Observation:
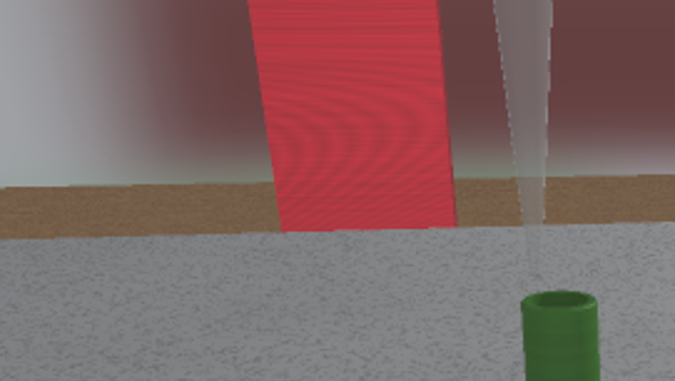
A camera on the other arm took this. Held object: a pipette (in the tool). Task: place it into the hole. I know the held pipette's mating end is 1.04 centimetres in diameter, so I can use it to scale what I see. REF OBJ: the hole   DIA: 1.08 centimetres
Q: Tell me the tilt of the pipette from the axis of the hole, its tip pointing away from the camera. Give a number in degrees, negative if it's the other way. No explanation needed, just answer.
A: -18

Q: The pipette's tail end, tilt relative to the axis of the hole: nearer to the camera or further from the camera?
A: further

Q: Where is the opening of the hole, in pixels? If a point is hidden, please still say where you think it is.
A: (559, 299)

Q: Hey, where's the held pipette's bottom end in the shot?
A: (535, 274)

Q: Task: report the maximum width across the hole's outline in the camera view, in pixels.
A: 60 px

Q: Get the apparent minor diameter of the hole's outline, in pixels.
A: 16 px

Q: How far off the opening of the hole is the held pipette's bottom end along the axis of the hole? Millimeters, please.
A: 5 mm

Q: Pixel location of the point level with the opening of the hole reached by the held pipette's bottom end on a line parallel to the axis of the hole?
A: (537, 302)

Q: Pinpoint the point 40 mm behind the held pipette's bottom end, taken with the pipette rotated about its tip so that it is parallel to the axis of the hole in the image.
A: (521, 31)
